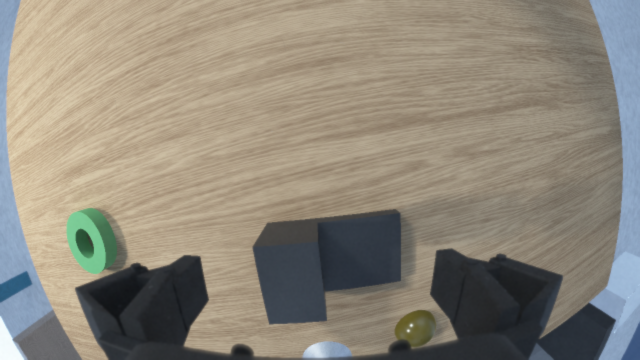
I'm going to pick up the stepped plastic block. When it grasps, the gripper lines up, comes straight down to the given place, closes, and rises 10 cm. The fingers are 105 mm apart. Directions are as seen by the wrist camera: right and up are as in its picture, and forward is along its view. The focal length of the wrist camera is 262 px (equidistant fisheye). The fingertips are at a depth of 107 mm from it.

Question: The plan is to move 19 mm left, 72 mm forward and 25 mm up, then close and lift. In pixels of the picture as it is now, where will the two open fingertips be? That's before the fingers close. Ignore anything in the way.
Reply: (220, 208) and (367, 205)

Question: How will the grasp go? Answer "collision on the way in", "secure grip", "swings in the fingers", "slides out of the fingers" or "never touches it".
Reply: slides out of the fingers
